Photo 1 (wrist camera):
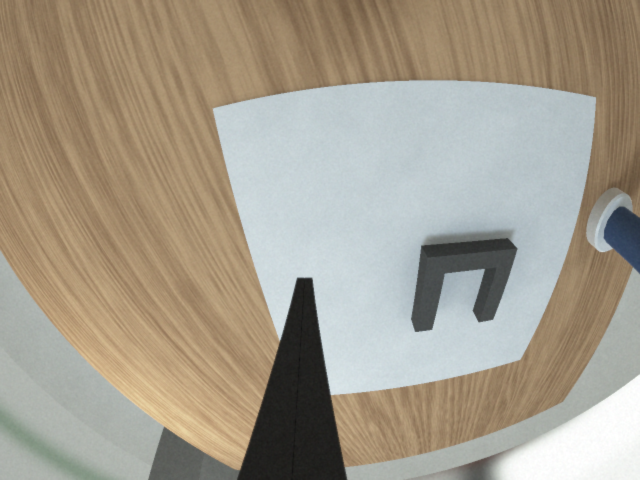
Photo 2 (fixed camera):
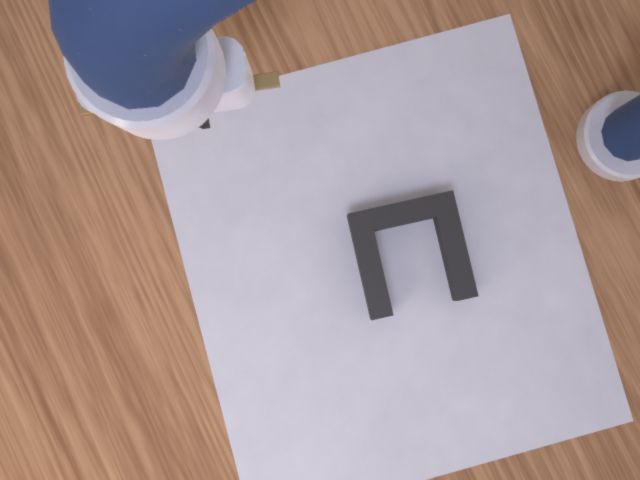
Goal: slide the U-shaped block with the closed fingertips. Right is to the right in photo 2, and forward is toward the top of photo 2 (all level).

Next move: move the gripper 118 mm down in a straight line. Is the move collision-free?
Yes.
